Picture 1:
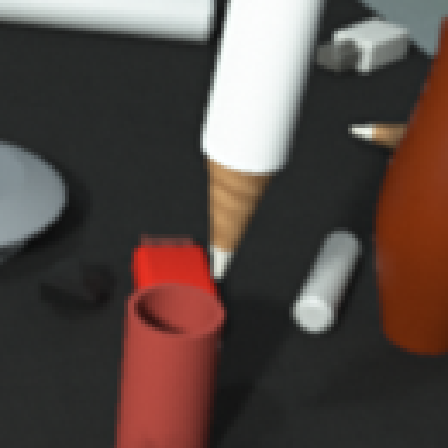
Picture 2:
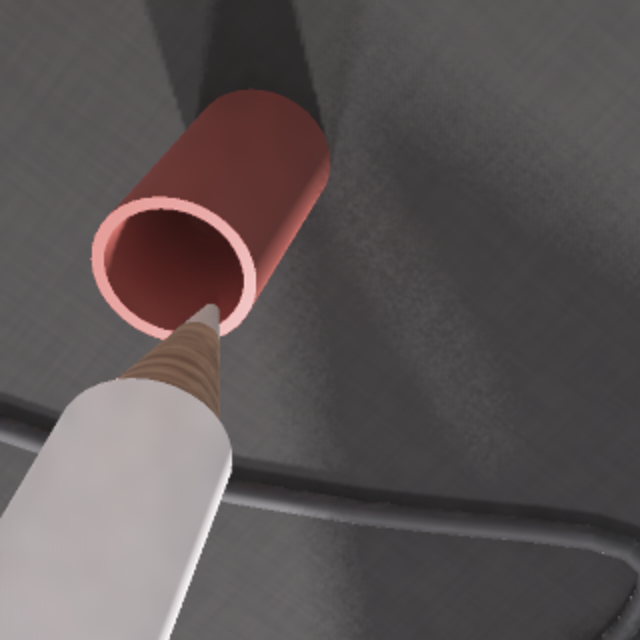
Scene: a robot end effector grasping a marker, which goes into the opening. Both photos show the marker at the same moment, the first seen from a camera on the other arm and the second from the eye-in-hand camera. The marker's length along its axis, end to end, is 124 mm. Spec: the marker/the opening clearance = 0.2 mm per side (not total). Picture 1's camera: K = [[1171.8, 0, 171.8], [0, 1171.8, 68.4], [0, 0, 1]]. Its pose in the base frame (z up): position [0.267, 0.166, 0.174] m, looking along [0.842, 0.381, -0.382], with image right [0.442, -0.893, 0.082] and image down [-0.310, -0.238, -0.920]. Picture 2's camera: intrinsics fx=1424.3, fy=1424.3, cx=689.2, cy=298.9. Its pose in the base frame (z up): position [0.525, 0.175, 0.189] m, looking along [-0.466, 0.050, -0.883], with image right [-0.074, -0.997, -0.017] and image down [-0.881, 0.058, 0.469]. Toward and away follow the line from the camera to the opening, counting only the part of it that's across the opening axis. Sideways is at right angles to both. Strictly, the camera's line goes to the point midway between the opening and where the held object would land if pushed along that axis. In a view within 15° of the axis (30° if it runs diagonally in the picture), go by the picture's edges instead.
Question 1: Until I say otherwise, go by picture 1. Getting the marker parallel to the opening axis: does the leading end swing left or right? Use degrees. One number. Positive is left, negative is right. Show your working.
Leading end at (218, 274)
50 mm back along its center line: (267, 46)
If it were straight, that would be at (244, 39)
The difference has a component of 23.0 px right
At about 5.55 px/mm, that's 23.0 / 5.55 = 4.1 mm
Its tail end leans asin(4.1 / 50) = 5° that way, so its leading end points left
So: -5
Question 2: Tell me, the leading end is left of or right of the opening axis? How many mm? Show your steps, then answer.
Leading end at (218, 274), opening at (175, 309)
Gap along the axis ≈ 11.1 mm
Pushed straight in, it lands at (212, 322)
Its miss has a component of 38.1 px right
Scale that way ≈ 4.94 px/mm
Offset = 38.1 / 4.94 = 7.7 mm
So: Right, 7.7 mm
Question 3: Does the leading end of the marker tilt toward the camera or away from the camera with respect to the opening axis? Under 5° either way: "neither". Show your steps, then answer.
If it were straight, the marker would be seen about 58° from end-on
It's seen about 56° from end-on
Its tail end leans 58 - 56 = 2° toward the camera, so its leading end points away from the camera
So: neither
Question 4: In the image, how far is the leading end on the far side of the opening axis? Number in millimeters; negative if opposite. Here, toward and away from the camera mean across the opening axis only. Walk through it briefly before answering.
Picture 1: leading end at (218, 274), opening at (175, 309)
Picture 2: leading end at (211, 310), opening at (174, 271)
Let g be the gap along the axis, d the offset away from picture 1's camera, and s the offset to the right in picture 1
s ≈ 7.7 mm
In picture 1 it looks 7.6 mm out along the axis: 0.83 g + 0.56 d - 0.01 s = 7.6
In picture 2 it looks 5.7 mm across the axis (right is positive): -0.91 d + 0.41 s = 5.7
Solving: g = 11.1 mm, d = -2.8 mm
So: -2.8
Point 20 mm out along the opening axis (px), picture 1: (184, 224)
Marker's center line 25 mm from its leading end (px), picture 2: (154, 431)
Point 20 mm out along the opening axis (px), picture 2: (111, 355)
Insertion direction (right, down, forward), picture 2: [0.02, -0.47, 0.88]
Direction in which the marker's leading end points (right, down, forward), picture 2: [-0.07, -0.46, 0.88]
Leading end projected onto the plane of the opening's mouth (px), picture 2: (240, 266)
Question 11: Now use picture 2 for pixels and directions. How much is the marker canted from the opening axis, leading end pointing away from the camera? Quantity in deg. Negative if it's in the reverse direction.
3
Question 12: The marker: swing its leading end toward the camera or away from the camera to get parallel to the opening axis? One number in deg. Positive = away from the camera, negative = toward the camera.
-3
